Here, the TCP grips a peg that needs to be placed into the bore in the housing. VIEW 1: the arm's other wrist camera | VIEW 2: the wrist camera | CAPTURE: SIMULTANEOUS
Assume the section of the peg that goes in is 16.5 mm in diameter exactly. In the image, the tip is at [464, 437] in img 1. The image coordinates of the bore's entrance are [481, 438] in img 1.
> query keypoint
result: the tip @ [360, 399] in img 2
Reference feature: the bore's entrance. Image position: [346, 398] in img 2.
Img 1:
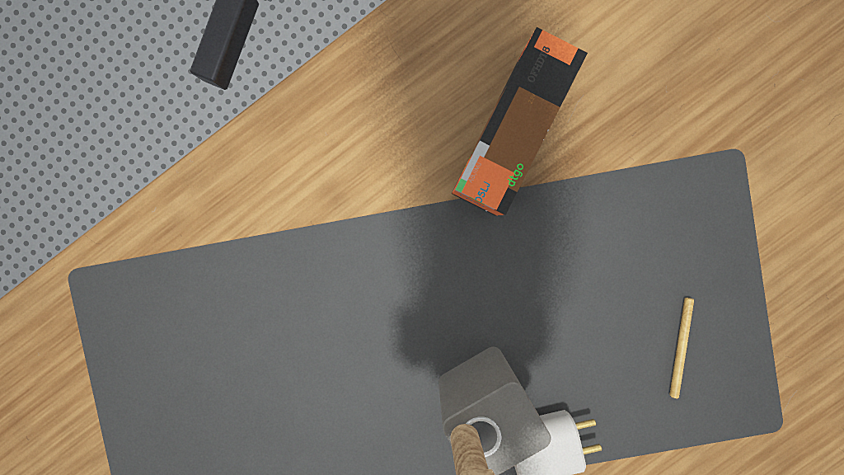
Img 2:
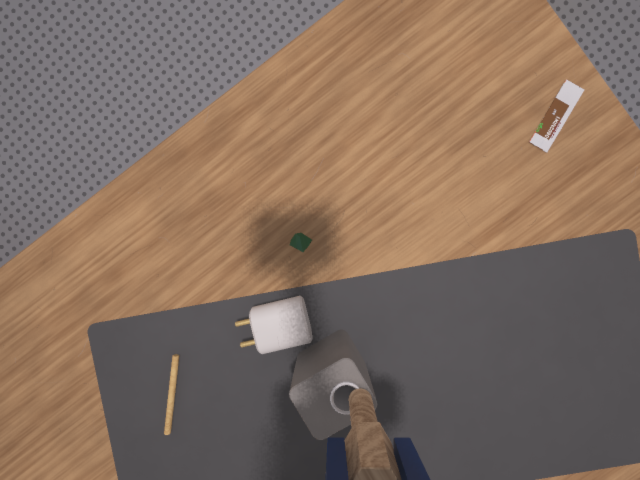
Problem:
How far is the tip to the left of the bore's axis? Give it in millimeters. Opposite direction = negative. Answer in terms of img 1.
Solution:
9.4

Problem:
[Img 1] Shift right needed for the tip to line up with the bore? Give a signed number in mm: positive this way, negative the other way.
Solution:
9.4
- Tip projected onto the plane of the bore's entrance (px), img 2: [360, 399]
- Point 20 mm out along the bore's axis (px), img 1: [487, 460]

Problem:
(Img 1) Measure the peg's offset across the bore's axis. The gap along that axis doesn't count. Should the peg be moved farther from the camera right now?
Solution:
Yes

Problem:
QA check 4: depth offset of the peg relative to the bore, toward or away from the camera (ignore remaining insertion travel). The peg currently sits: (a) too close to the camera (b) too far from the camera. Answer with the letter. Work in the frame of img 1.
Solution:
a
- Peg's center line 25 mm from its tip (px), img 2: [363, 421]
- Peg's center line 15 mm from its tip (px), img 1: [468, 454]
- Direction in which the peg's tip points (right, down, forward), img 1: [-0.02, -0.06, 1.00]
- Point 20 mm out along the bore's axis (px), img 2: [348, 416]
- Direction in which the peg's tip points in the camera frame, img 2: [0.04, -0.02, 1.00]
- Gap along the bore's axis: 0.4 mm
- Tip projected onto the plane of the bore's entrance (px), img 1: [464, 437]
